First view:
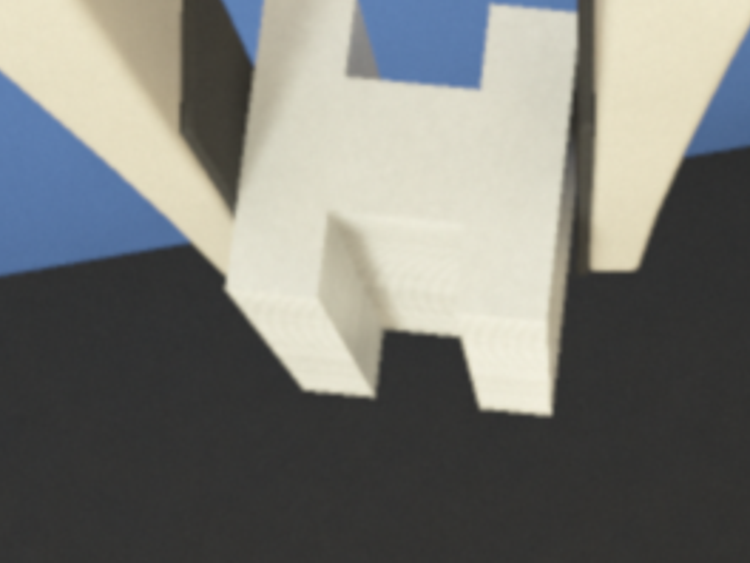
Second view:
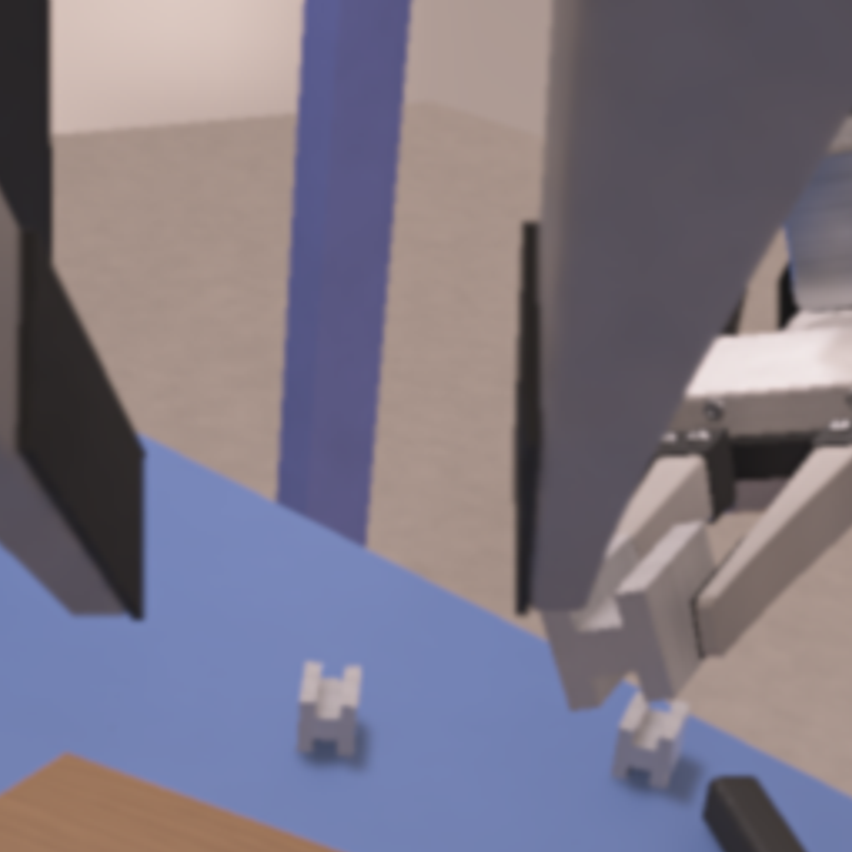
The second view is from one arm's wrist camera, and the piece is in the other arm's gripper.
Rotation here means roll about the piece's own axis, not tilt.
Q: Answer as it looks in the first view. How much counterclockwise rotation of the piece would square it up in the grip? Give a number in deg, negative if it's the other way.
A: 7

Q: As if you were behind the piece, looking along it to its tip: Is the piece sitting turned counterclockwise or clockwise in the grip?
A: Clockwise
